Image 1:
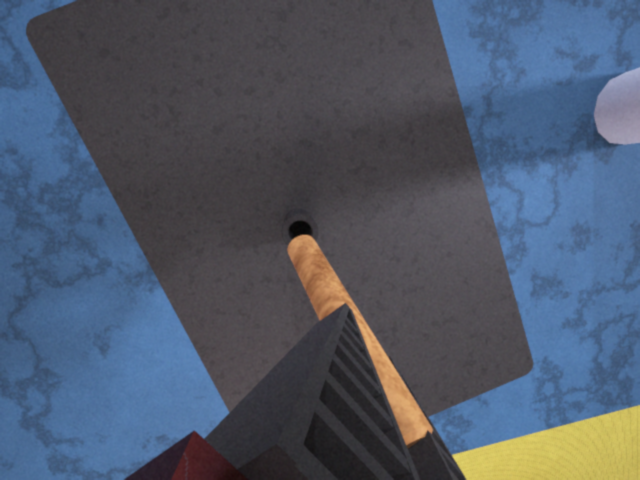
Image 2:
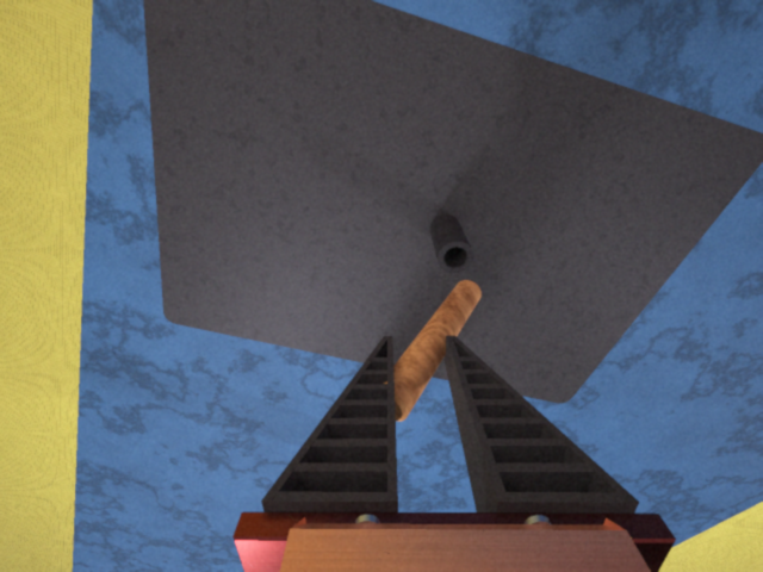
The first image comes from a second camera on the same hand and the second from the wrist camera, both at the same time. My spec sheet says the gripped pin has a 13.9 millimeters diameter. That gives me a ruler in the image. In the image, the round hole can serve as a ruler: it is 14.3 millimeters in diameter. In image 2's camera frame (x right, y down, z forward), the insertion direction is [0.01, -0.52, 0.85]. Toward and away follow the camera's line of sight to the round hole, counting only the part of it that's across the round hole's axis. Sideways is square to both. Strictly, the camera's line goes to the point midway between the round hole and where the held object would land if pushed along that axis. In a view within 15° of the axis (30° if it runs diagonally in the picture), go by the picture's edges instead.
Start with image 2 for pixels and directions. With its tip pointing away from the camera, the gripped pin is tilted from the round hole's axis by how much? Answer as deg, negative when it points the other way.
14
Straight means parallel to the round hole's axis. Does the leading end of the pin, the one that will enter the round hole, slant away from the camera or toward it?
away
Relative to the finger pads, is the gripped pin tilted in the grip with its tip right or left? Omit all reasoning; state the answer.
right
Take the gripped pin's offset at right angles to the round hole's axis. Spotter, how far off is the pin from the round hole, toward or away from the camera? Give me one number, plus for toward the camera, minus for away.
+0.9 mm
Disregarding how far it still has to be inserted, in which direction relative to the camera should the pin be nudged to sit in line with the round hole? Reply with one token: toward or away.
away
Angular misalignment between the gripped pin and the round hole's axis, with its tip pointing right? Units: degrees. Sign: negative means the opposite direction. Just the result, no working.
26
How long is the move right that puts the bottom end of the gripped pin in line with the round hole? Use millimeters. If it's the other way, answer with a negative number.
-0.5
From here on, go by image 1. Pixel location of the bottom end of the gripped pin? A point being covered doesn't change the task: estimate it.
(300, 245)
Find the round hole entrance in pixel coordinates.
(300, 232)
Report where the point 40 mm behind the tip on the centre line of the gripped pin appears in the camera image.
(333, 305)
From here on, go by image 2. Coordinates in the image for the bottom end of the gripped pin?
(468, 290)
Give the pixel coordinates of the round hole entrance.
(455, 257)
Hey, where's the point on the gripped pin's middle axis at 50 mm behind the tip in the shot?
(432, 343)
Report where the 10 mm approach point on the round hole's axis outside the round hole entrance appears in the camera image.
(458, 265)
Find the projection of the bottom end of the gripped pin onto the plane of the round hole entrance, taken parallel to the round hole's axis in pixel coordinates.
(455, 256)
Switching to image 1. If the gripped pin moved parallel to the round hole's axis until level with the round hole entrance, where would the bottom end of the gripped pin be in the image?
(298, 233)
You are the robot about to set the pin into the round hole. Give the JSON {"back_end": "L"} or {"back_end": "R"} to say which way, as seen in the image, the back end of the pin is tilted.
{"back_end": "R"}
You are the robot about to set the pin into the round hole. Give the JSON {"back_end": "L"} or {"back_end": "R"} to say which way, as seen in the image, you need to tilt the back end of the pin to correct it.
{"back_end": "L"}
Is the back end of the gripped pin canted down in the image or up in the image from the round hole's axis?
down
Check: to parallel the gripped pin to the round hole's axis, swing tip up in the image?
no
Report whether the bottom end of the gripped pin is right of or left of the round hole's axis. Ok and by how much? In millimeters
left, 0.8 mm
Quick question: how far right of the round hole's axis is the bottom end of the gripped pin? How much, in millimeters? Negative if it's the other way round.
-0.8
